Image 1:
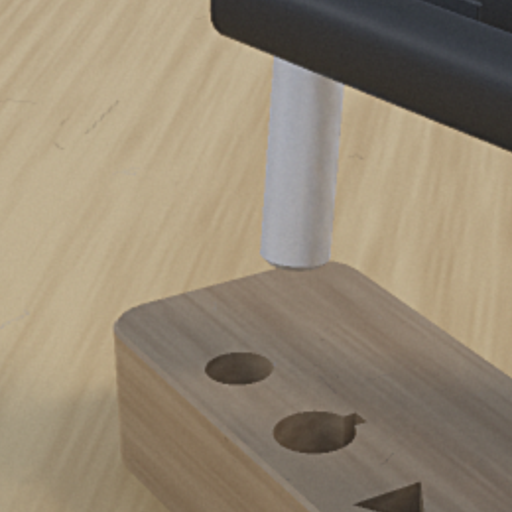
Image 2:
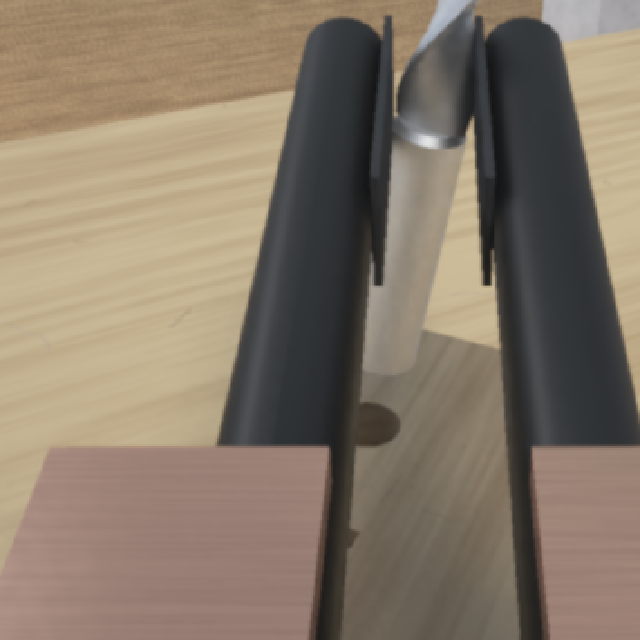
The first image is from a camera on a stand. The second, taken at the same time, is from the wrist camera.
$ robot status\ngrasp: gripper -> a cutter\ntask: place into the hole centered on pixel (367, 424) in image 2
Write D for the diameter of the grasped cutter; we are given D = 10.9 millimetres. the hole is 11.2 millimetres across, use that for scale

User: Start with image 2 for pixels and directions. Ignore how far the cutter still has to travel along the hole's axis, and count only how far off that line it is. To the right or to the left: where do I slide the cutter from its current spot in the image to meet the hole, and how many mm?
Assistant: To the left, 1.5 mm

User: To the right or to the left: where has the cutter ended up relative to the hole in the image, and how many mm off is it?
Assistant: To the right, 1.5 mm

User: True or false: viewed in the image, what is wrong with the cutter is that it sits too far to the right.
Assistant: True

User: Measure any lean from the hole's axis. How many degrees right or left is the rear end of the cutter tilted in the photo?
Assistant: 8.3° right.

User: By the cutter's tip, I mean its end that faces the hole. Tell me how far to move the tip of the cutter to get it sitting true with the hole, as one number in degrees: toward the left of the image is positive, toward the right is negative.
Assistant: -8.3°

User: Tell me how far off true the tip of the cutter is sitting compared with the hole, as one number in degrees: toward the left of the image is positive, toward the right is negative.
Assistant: 8.3°

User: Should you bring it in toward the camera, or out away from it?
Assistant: Out away from it
